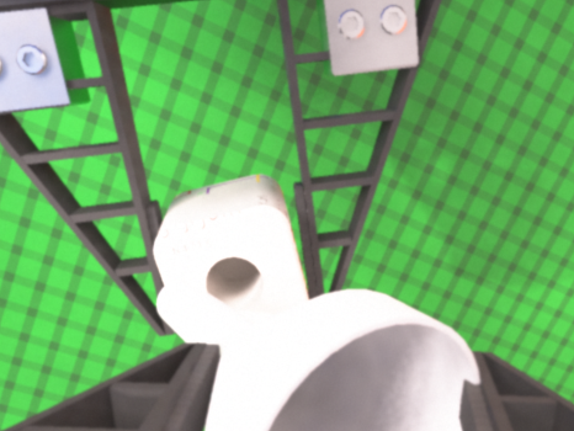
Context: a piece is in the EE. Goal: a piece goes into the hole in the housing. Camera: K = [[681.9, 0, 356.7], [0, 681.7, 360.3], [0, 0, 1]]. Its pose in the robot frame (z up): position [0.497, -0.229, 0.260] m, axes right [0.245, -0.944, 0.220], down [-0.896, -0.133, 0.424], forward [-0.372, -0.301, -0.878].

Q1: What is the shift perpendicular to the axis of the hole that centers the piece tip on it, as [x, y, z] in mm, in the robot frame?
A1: [1.5, -10.0, 0.7]
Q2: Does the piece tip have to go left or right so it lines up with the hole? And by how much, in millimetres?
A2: 10.1 mm right
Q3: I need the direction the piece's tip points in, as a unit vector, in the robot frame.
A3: [-0.06, 0.40, -0.91]
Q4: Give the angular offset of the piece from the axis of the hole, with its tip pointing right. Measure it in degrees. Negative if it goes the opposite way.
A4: -28.0
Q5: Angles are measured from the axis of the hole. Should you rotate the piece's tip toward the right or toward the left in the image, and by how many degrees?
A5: Toward the right, 28.0°
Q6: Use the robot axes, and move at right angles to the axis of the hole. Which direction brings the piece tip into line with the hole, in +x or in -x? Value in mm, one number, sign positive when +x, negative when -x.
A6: 1.5
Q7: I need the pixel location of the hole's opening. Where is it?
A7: (234, 284)
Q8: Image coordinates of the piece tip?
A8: (178, 302)
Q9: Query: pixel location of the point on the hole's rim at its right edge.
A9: (263, 288)
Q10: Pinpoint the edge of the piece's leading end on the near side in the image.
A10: (180, 280)
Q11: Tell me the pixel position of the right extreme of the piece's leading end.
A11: (199, 301)
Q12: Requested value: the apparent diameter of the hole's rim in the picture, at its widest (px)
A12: 59
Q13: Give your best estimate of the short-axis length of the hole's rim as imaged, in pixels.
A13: 54
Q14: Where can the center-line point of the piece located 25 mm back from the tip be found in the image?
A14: (243, 352)
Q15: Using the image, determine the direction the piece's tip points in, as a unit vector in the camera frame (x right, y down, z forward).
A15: [-0.60, -0.39, 0.70]
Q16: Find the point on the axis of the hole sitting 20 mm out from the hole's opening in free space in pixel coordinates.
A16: (233, 323)
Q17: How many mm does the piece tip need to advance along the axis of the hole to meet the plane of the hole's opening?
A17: 10.9 mm
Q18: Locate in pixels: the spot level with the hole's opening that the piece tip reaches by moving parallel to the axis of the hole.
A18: (183, 281)
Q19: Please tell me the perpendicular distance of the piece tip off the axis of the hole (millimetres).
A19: 10.1
